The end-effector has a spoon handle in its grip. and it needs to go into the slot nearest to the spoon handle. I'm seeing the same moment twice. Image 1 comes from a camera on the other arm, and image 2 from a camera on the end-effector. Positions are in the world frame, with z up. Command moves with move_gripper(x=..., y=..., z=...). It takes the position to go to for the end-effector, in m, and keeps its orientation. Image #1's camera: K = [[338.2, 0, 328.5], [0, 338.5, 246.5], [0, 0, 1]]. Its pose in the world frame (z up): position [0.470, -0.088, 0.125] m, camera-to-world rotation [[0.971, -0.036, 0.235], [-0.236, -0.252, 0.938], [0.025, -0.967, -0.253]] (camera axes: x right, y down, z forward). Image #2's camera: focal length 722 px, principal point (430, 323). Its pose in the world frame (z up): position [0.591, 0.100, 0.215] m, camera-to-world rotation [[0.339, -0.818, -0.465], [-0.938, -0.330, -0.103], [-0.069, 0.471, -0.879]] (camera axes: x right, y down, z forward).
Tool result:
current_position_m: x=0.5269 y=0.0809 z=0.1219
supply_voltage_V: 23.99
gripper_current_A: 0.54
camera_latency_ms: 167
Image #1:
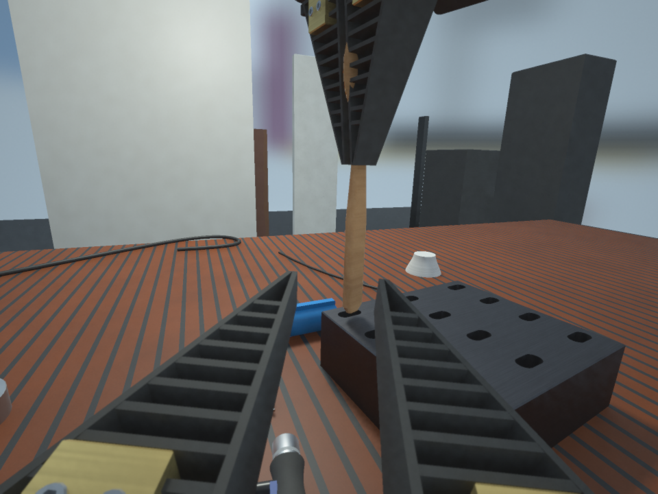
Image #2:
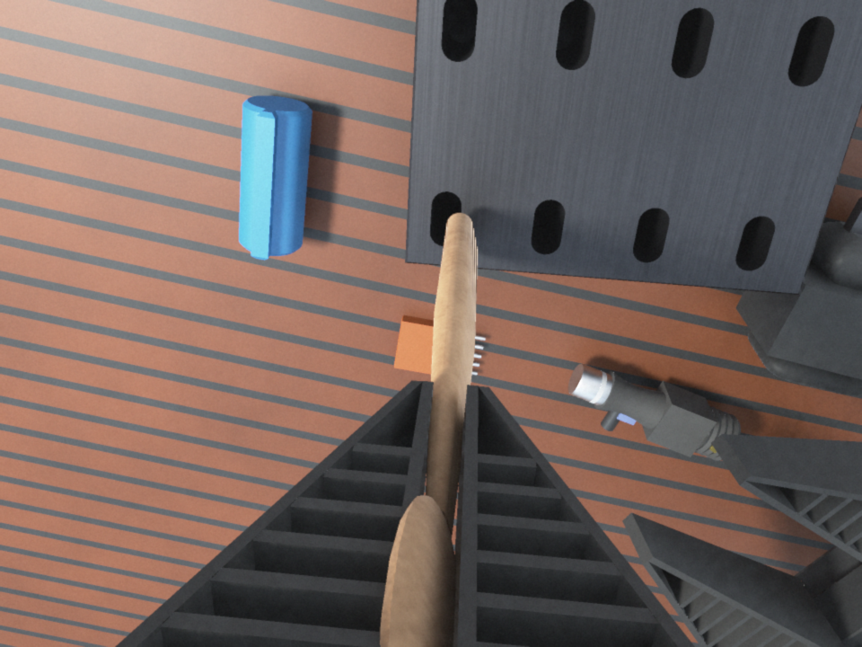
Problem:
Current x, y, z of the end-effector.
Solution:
x=0.5269 y=0.0809 z=0.1219
